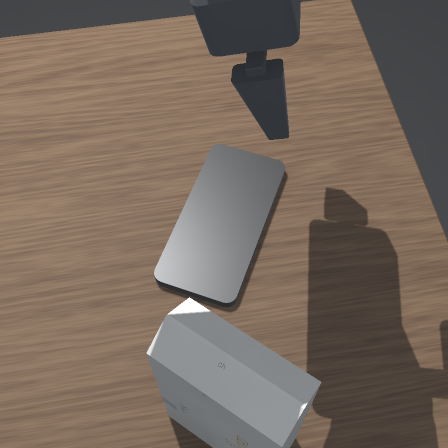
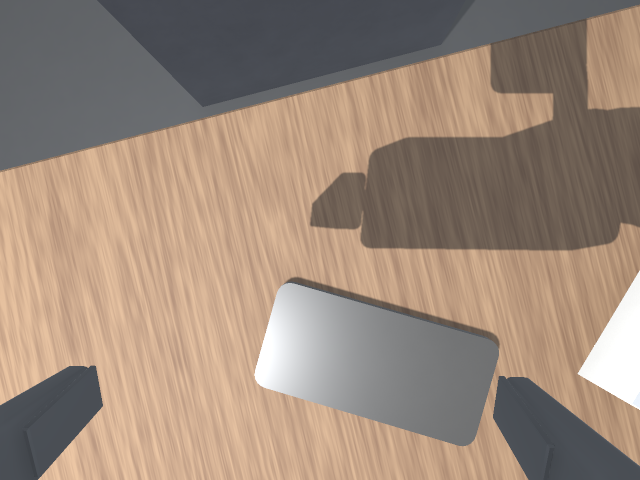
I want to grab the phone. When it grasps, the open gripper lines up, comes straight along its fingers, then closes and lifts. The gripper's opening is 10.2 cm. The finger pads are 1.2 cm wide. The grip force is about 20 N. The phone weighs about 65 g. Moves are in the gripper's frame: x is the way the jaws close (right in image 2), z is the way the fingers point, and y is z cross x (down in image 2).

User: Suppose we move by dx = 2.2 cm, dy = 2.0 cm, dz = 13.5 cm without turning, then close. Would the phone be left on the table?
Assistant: Yes

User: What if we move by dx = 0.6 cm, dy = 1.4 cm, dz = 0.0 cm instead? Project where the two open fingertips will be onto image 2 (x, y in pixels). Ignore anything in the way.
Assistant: [131, 430] and [513, 442]

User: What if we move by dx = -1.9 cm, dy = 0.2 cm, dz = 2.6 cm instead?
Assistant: [95, 338] and [400, 345]
